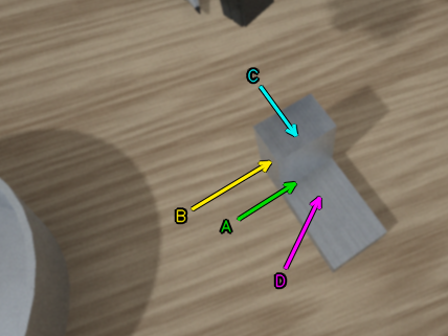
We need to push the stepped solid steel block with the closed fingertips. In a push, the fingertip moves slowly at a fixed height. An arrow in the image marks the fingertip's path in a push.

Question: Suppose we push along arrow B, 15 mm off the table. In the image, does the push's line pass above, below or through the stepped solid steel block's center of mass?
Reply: Above it

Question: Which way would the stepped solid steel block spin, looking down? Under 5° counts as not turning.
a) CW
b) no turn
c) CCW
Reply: a
